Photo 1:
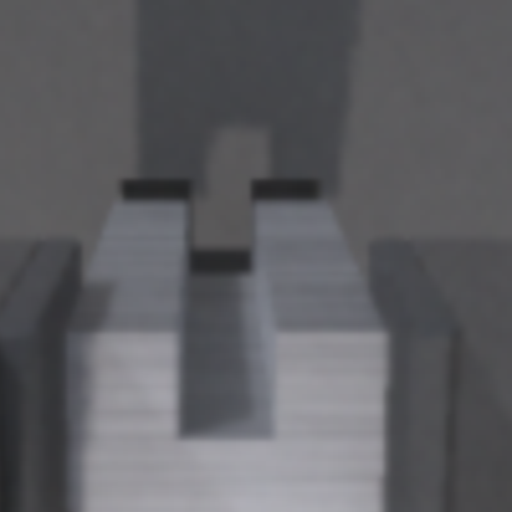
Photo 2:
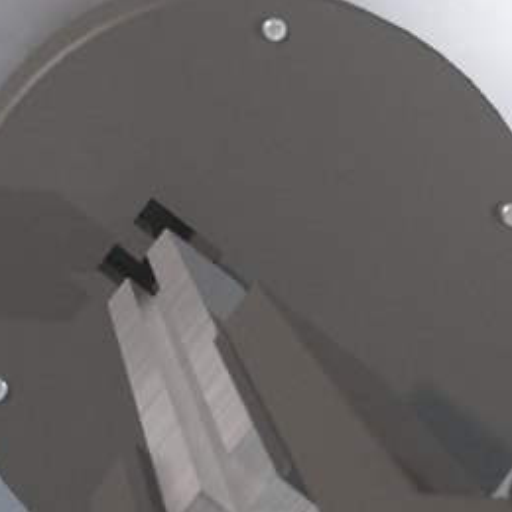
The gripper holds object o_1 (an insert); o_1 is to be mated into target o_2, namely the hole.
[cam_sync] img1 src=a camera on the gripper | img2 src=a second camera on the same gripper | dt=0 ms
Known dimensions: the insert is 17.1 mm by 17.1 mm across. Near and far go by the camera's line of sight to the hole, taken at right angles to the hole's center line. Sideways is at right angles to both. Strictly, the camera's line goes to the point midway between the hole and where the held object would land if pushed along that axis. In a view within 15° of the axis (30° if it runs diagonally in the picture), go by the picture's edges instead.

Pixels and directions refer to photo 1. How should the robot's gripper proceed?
It's lined up and straight, so push it straight in.
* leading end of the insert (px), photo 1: [221, 305]
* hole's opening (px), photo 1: [221, 278]
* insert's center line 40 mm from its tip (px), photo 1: [225, 456]
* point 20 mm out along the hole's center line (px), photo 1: [221, 330]
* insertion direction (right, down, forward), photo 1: [0.00, -0.28, 0.96]
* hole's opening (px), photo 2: [160, 260]
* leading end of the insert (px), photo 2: [175, 295]
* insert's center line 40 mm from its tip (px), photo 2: [255, 480]
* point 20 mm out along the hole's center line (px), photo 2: [188, 326]
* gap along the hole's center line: 11.2 mm
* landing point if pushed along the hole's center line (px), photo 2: [159, 260]
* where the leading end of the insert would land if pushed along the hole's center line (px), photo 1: [221, 278]
